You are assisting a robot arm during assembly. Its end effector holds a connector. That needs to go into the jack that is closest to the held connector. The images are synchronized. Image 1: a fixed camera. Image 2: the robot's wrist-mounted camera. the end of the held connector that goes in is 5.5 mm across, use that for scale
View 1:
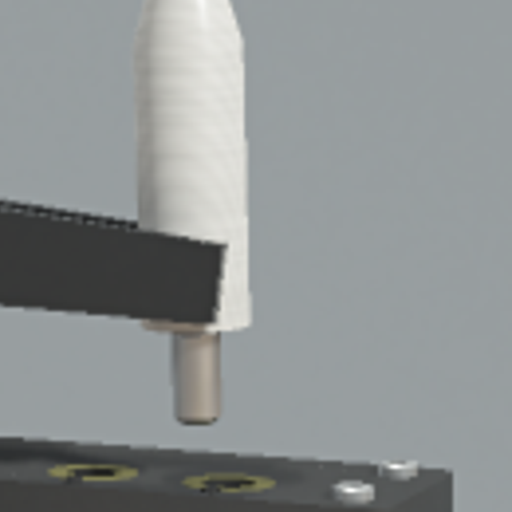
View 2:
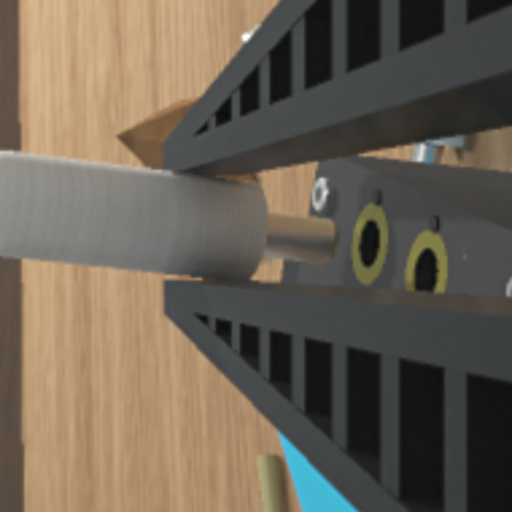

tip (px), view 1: (198, 422)
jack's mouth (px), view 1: (228, 483)
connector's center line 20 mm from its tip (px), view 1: (193, 244)
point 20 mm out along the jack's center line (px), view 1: (231, 304)
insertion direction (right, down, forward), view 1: [0.00, 0.98, 0.19]
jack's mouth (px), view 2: (369, 243)
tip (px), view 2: (331, 242)
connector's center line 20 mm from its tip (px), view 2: (177, 224)
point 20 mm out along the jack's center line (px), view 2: (217, 228)
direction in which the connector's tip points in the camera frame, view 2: [0.96, 0.11, 0.25]
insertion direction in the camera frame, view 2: [0.97, 0.09, 0.22]
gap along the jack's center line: 7 mm
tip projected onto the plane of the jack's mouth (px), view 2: (382, 247)
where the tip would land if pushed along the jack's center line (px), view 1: (197, 481)

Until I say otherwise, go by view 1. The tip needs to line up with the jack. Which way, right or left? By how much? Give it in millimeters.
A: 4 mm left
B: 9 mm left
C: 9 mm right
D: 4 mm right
D

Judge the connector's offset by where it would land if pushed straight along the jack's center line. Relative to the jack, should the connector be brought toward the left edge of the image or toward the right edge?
It should be brought toward the right edge.

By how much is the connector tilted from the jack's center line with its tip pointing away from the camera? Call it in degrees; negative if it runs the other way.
+0.7

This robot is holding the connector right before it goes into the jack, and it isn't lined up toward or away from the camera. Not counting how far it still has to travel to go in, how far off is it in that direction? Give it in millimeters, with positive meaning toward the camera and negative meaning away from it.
-1 mm

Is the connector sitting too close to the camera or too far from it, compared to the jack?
Too far
